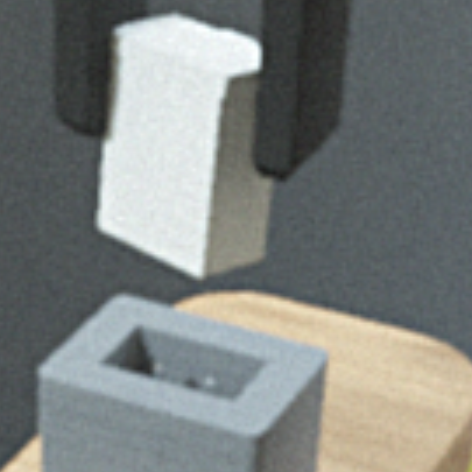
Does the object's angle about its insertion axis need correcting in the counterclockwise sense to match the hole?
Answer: Yes.
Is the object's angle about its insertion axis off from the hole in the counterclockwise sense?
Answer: No.
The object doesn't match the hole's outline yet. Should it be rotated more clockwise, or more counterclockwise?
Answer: It should be rotated more counterclockwise.
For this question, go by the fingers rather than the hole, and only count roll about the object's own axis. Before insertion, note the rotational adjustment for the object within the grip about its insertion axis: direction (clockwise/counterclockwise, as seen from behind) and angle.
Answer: Counterclockwise, 21°
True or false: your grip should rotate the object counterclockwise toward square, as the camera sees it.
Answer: True
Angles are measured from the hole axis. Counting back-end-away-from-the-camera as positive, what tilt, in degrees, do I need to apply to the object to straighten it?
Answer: -6 degrees
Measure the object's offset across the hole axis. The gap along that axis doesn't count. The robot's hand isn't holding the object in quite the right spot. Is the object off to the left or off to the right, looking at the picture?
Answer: It's off to the left.
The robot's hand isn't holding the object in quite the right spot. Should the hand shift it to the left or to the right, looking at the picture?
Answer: It should shift it to the right.
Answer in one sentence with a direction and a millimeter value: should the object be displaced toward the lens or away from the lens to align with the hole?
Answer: It should be displaced 1.8 mm away from the lens.
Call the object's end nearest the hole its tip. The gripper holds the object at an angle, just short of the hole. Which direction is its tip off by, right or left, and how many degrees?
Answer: Left, 3 degrees
